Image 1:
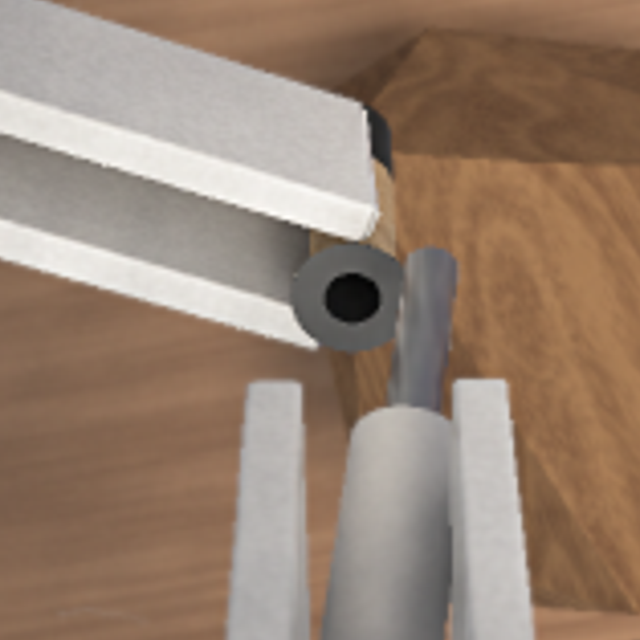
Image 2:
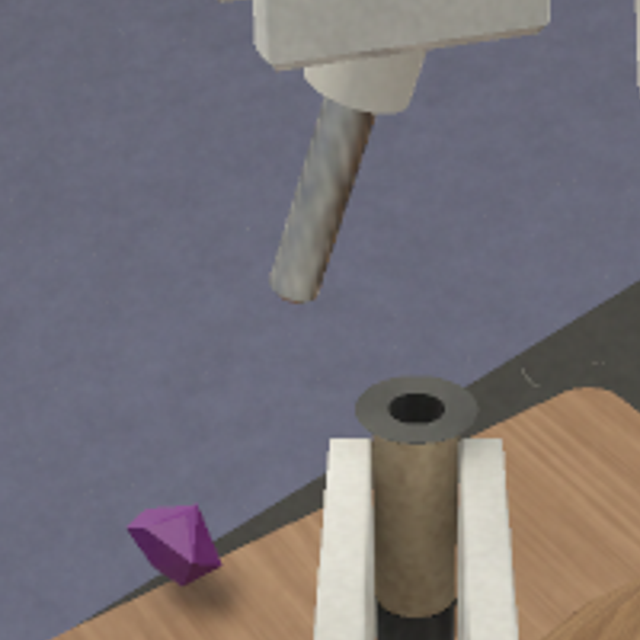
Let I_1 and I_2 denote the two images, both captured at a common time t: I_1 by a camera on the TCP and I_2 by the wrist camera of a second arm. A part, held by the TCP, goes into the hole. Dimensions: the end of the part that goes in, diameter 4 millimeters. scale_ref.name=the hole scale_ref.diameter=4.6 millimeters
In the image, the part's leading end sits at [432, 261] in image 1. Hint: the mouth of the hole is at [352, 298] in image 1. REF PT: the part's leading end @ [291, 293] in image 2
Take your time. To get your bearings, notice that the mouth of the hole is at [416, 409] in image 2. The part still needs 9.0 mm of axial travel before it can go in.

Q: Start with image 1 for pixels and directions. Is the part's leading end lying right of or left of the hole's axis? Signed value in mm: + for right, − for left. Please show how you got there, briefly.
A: Tip at [432, 261], hole at [352, 298]
Gap along the axis ≈ 9.0 mm
Pushed straight in, it lands at [429, 205]
Its miss has a component of 79.5 px right
Scale that way ≈ 12.75 px/mm
Offset = 79.5 / 12.75 = 6.2 mm
Final answer: 6.2
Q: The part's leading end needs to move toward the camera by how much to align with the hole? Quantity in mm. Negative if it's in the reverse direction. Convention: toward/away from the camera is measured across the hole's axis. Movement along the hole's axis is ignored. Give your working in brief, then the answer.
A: Image 1: tip at [432, 261], hole at [352, 298]
Image 2: tip at [291, 293], hole at [416, 409]
Let g be the gap along the axis, d the offset away from image 1's camera, and s the offset to the right in image 1
s ≈ 6.2 mm
In image 1 it looks -2.8 mm out along the axis: 0.49 g + 0.87 d - 0.03 s = -2.8
In image 2 it looks 9.0 mm out along the axis: 0.83 g + 0.21 d + 0.51 s = 9.0
Solving: g = 9.1 mm, d = -8.1 mm
Final answer: -8.1
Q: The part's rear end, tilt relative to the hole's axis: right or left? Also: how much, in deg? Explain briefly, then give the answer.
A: Tip at [432, 261]
30 mm back along its center line: [389, 584]
If it were straight, that would be at [446, 492]
The difference has a component of 58.7 px left
At about 15.76 px/mm, that's 58.7 / 15.76 = 3.7 mm
Its rear end leans asin(3.7 / 30) = 7° that way, so its tip points right
Final answer: left, 7°
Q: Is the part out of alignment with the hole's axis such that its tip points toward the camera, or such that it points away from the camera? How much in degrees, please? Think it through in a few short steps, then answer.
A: If it were straight, the part would be seen about 28° from end-on
It's seen about 45° from end-on
Its rear end leans 45 - 28 = 17° away from the camera, so its tip points toward the camera
Final answer: toward, 17°
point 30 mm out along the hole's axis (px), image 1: [351, 516]
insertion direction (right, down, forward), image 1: [-0.01, -0.57, 0.82]
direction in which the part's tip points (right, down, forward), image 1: [0.11, -0.77, 0.63]
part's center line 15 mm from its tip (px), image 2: [345, 122]
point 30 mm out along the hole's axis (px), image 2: [418, 47]
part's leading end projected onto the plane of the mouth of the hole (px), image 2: [296, 389]
